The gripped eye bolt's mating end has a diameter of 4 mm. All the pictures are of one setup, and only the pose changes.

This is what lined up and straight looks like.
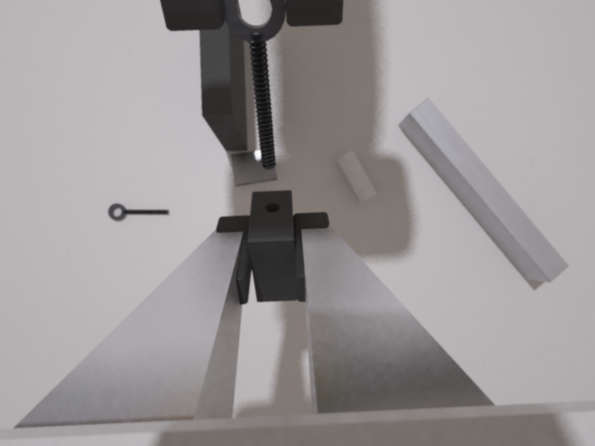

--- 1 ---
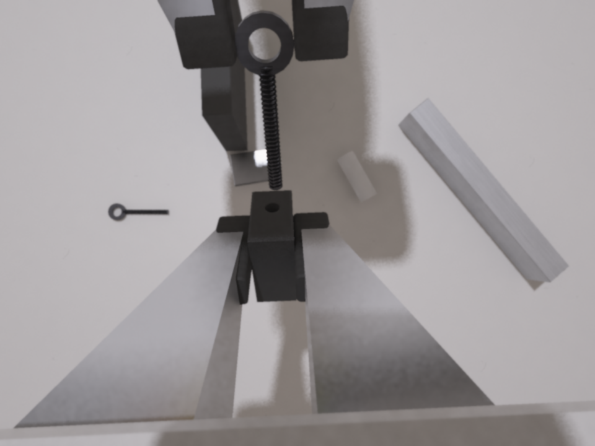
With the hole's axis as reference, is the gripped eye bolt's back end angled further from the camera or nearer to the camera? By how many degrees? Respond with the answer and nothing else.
0°
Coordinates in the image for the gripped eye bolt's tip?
(275, 186)
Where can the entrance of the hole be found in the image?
(272, 207)
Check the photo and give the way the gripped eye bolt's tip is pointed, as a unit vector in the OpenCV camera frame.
[0.03, 0.75, 0.66]
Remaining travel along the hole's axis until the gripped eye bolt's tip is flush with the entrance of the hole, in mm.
7.2 mm

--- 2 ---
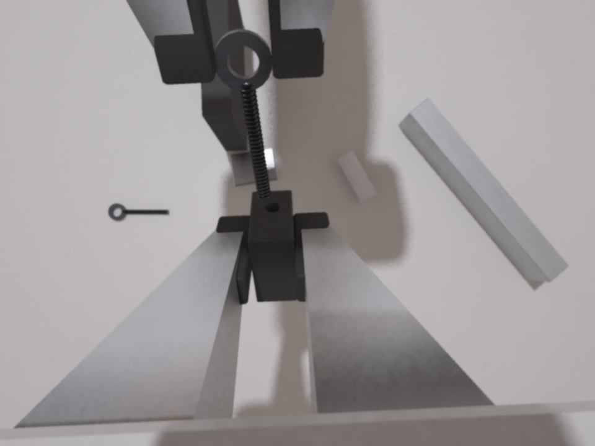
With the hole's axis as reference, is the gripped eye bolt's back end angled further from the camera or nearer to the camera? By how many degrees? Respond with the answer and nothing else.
further, 1°
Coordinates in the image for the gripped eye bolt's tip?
(264, 197)
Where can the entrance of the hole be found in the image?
(272, 207)
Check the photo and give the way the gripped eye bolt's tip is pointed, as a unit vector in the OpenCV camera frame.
[0.07, 0.75, 0.65]
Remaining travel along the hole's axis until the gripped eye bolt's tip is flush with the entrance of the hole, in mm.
3.9 mm

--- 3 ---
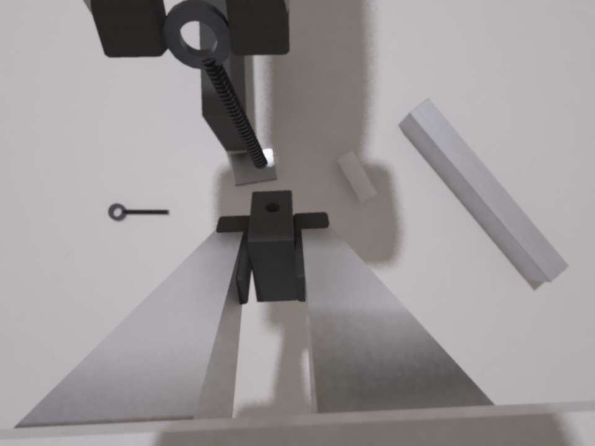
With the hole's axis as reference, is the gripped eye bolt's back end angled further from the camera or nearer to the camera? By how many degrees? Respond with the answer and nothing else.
nearer, 14°
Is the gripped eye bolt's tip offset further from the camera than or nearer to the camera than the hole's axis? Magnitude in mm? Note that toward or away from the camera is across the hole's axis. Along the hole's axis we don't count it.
further, 2.4 mm
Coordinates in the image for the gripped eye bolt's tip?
(261, 164)
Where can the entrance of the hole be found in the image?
(272, 207)
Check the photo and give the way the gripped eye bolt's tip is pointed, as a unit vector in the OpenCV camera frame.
[0.24, 0.53, 0.81]
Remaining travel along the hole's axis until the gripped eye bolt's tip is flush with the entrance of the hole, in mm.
13.4 mm

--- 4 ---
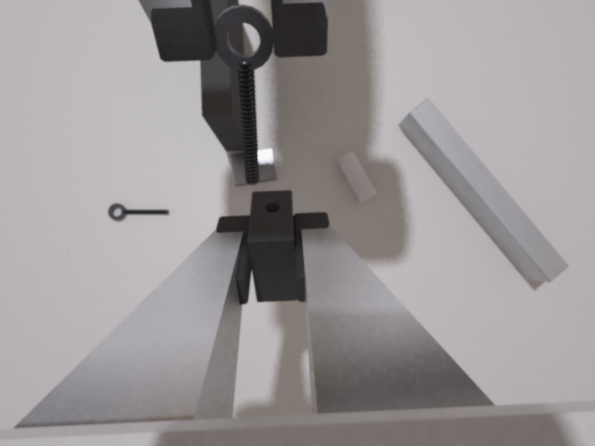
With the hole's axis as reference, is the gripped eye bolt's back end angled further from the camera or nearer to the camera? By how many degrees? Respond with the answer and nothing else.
nearer, 2°
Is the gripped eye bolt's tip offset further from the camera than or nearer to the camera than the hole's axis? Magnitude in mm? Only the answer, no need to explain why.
further, 1.9 mm
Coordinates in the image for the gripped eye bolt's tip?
(252, 181)
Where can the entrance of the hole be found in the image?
(272, 207)
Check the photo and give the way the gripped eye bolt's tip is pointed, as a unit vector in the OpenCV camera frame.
[-0.03, 0.73, 0.68]
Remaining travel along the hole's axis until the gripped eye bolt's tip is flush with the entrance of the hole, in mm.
8.5 mm

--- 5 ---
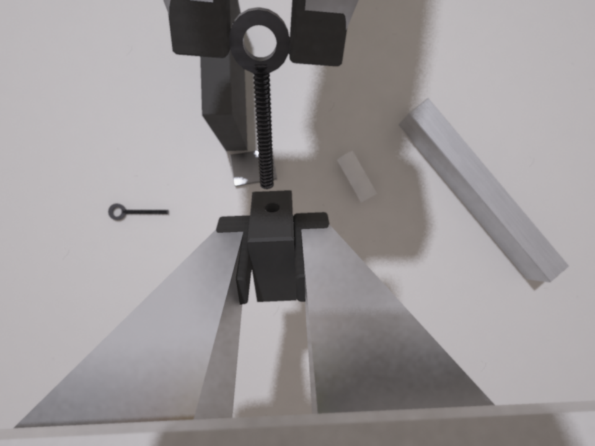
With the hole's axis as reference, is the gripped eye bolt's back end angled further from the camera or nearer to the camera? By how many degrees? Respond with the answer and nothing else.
nearer, 1°
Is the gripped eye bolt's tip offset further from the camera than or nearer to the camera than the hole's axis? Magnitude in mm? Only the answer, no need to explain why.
nearer, 0.4 mm
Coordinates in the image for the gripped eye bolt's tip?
(267, 185)
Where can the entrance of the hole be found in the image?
(272, 207)
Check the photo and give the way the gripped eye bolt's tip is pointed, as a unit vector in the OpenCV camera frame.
[-0.02, 0.74, 0.67]
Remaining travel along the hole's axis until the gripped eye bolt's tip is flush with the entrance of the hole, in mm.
8.2 mm

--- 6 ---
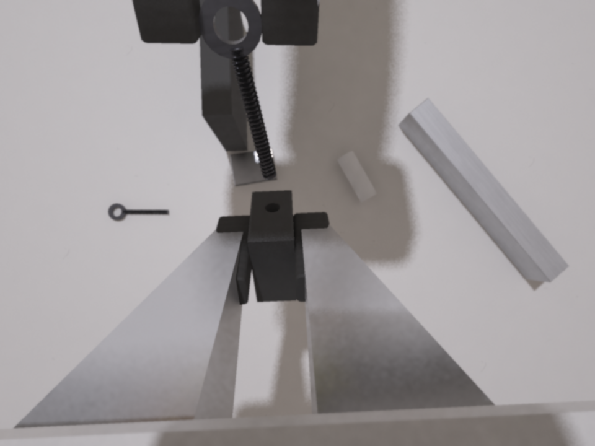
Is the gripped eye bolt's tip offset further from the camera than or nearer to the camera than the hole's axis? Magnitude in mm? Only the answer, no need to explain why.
nearer, 1.5 mm
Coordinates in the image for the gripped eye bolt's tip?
(269, 175)
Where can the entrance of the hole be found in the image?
(272, 207)
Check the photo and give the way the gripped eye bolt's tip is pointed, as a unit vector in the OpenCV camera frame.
[0.16, 0.74, 0.66]
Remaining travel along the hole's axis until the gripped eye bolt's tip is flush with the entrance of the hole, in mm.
12.0 mm

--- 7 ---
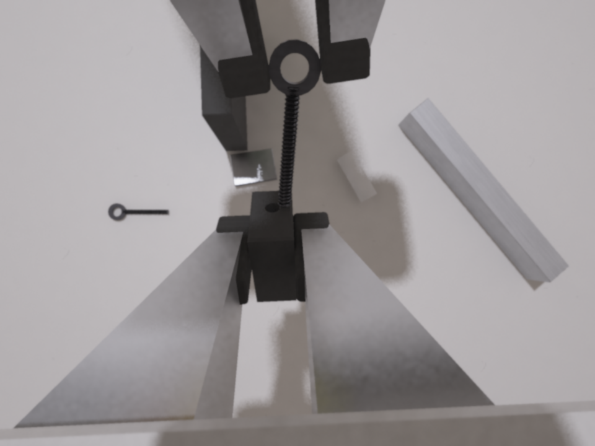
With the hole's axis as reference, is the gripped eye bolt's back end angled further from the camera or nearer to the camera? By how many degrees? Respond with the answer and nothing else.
further, 10°
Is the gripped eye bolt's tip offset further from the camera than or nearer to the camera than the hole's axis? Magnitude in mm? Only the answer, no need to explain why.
further, 0.1 mm
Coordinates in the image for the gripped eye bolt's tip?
(284, 204)
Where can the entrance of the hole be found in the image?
(272, 207)
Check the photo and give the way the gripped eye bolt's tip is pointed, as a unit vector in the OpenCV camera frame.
[-0.09, 0.86, 0.50]
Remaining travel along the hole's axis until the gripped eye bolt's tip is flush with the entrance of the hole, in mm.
0.5 mm
